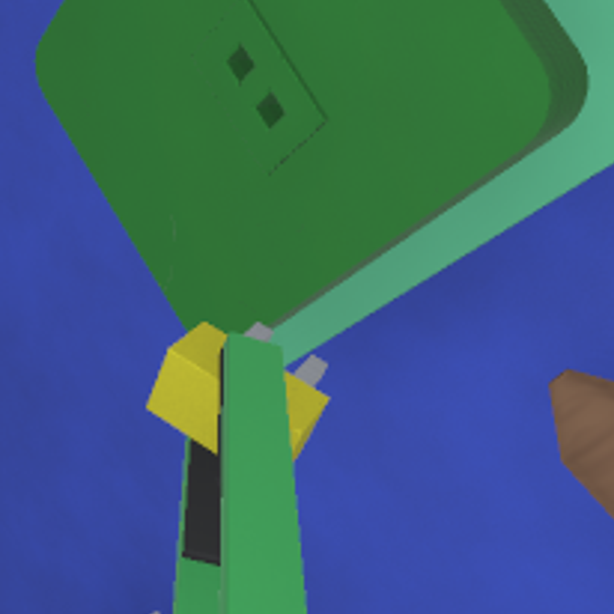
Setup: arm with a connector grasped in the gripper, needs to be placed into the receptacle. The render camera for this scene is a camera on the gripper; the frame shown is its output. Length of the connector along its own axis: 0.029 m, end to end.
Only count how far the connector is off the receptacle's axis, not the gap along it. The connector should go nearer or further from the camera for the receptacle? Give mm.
Further, 6.2 mm.
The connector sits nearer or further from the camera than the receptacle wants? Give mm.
Nearer, 6.2 mm.
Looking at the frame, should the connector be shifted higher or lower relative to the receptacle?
Higher
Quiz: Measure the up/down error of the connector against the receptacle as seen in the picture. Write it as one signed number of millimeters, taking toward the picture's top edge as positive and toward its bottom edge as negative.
-51.4 mm
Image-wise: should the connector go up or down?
Up
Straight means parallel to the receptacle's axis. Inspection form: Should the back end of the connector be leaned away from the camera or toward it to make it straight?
The back end should be leaned 12.2° away from the camera.
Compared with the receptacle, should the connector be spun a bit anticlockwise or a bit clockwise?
clockwise
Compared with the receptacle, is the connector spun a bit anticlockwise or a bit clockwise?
anticlockwise
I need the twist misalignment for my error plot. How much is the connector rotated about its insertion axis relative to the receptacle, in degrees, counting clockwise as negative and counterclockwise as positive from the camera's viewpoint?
26.2°
